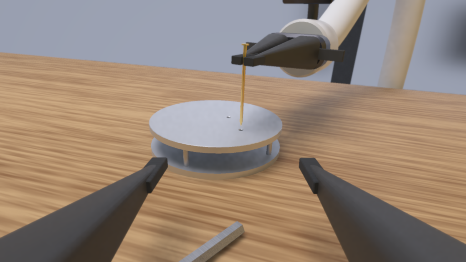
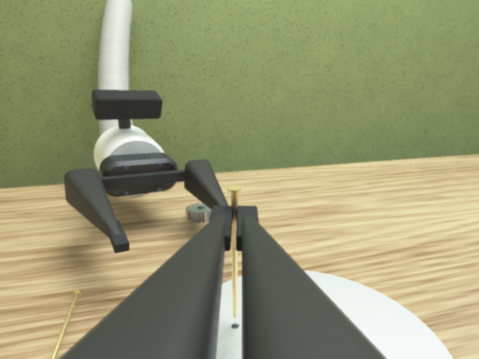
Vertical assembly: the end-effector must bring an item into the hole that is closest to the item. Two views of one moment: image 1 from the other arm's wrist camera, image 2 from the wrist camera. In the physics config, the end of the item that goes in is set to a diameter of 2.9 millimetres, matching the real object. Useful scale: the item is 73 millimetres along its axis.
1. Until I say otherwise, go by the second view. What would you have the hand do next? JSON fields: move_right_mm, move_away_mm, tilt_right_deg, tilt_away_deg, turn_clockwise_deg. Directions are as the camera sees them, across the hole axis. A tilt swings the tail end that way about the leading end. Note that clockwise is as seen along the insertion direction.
{"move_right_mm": -0.1, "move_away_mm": -0.1, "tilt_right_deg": 0, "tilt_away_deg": 0, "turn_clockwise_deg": 0}
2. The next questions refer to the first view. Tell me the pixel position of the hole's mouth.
[240, 129]
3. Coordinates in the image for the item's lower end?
[240, 125]
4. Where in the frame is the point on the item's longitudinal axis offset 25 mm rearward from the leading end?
[242, 99]
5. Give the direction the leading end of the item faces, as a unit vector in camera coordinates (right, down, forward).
[-0.04, 0.92, 0.39]
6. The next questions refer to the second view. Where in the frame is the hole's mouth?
[234, 325]
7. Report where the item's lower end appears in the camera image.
[235, 319]
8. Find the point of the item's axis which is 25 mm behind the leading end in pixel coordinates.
[234, 277]
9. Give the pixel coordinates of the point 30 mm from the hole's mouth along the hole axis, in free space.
[234, 275]
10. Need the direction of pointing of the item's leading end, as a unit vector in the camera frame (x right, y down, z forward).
[0.01, 0.96, 0.27]
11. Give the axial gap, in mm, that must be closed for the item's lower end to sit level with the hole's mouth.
3.8 mm
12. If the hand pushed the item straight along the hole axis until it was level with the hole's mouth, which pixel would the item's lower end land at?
[235, 325]
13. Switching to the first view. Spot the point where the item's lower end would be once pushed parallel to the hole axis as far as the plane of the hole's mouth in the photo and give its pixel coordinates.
[240, 129]
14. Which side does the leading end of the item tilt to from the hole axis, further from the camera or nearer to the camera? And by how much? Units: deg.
0.0 degrees
